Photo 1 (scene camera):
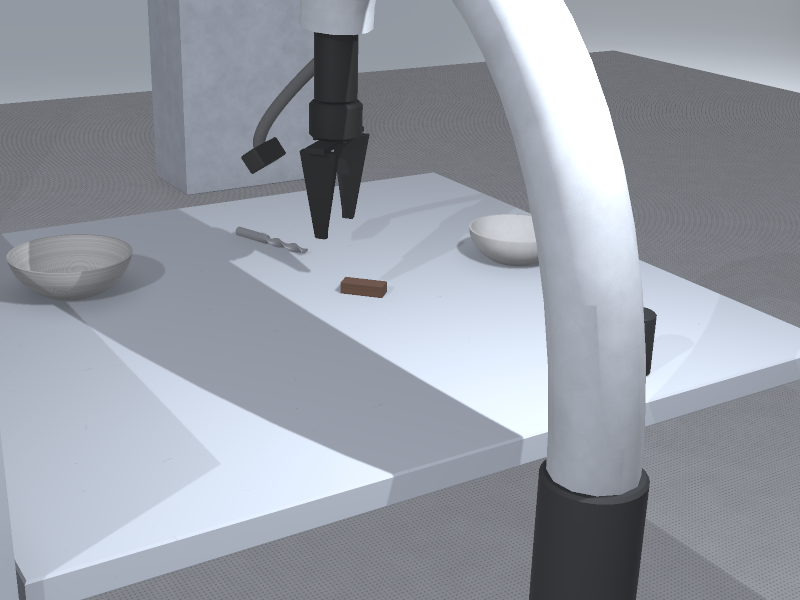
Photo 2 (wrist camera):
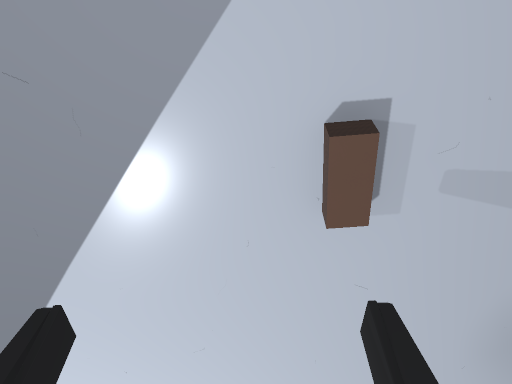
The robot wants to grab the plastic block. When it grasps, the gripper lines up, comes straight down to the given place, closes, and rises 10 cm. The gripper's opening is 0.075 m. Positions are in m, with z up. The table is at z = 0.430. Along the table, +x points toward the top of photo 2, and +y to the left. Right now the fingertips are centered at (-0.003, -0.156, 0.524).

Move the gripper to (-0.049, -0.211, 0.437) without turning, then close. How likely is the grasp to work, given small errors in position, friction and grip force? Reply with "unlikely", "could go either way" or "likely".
could go either way
